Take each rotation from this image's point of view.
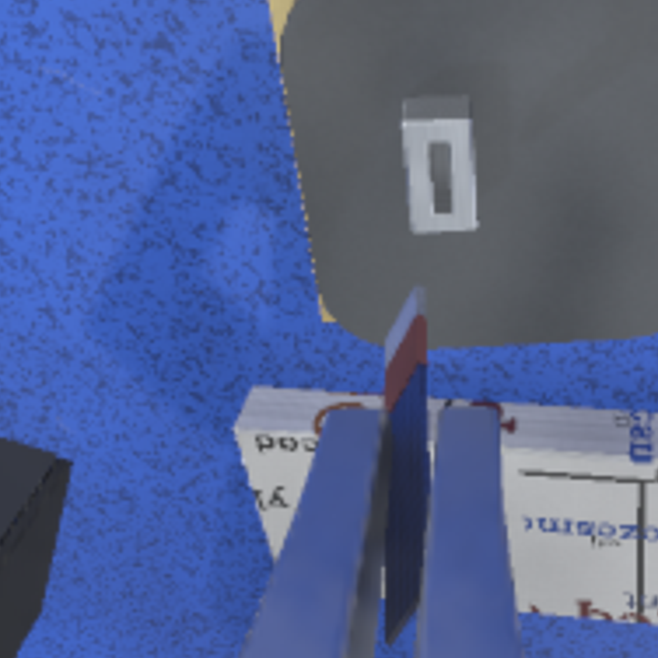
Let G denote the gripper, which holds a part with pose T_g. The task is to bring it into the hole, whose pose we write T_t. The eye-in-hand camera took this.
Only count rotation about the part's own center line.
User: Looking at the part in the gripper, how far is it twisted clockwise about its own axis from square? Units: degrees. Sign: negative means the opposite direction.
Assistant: 26
